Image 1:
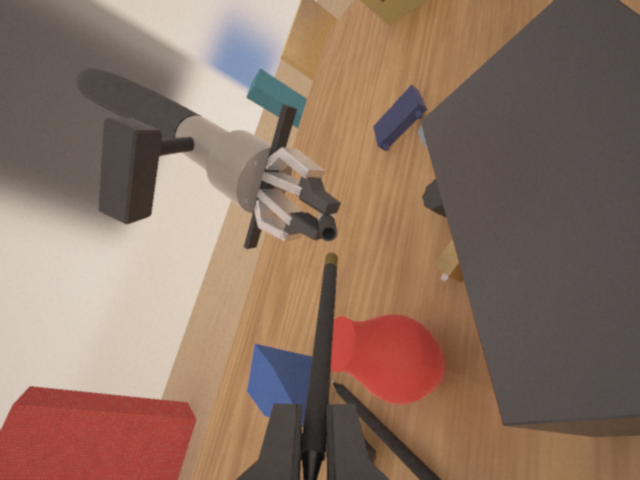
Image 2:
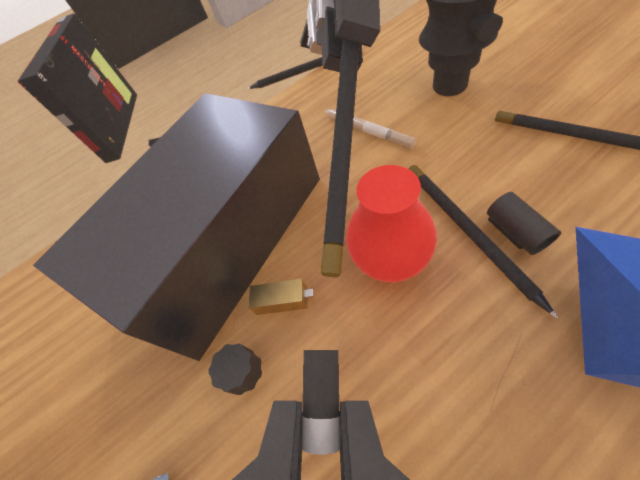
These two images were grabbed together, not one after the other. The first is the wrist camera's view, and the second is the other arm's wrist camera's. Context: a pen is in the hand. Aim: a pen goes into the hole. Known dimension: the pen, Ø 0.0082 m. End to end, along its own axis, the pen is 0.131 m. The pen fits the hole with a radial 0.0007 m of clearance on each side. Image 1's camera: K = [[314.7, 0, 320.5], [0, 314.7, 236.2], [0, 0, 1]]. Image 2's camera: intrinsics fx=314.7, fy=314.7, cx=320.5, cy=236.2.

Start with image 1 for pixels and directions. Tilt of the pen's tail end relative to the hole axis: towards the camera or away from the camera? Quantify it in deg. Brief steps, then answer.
If it were straight, the pen would be seen about 29° from end-on
It's seen about 32° from end-on
Its tail end leans 32 - 29 = 3° away from the camera, so its leading end points towards the camera
So: 3° away
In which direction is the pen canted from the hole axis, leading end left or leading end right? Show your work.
Leading end at (331, 257)
50 mm back along its center line: (326, 310)
If it were straight, that would be at (339, 305)
The difference has a component of 13.2 px left
At about 1.99 px/mm, that's 13.2 / 1.99 = 6.6 mm
Its tail end leans asin(6.6 / 50) = 8° that way, so its leading end points right
So: Right
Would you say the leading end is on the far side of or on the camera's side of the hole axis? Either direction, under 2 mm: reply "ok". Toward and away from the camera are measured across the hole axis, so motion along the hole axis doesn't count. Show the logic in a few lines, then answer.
Image 1: leading end at (331, 257), hole at (328, 233)
Image 2: leading end at (330, 276), hole at (320, 350)
Let g be the gap along the axis, d the offset away from image 1's camera, and s the offset to the right in image 1
s ≈ -0.6 mm
In image 1 it looks 15.4 mm out along the axis: 0.42 g + 0.91 d = 15.4
In image 2 it looks 27.8 mm out along the axis: 1.0 g + 0.01 d + 0.02 s = 27.8
Solving: g = 27.8 mm, d = 4.1 mm
So: Far side
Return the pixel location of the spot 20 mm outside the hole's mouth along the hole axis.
(330, 246)
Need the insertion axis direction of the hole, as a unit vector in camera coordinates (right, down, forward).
[-0.04, -0.43, 0.90]
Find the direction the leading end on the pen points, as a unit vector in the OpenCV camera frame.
[0.08, -0.48, 0.87]
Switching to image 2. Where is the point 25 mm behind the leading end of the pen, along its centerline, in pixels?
(335, 216)
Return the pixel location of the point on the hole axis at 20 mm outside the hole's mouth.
(320, 295)
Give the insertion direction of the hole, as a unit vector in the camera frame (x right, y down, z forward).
[0.00, 0.95, -0.32]
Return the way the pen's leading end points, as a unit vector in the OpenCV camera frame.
[-0.09, 0.97, -0.22]
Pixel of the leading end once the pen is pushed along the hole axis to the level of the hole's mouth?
(331, 350)
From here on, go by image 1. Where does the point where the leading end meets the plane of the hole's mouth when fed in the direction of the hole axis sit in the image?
(328, 238)
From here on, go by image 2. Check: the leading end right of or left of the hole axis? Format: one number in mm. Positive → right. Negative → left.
3.8
